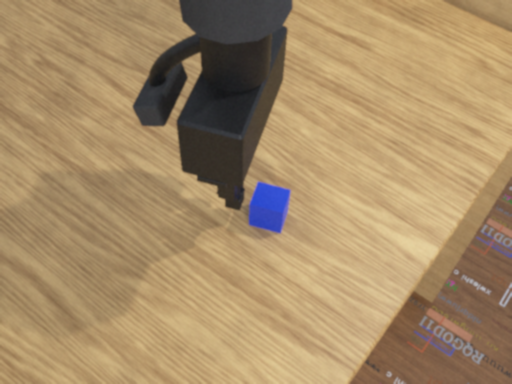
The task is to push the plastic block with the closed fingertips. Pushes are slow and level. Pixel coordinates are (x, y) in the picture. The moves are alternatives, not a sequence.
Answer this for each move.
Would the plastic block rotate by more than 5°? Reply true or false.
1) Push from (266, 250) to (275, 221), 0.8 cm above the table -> true
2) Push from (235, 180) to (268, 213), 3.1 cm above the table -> true
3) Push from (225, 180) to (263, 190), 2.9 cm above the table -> true
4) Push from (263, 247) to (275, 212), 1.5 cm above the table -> true
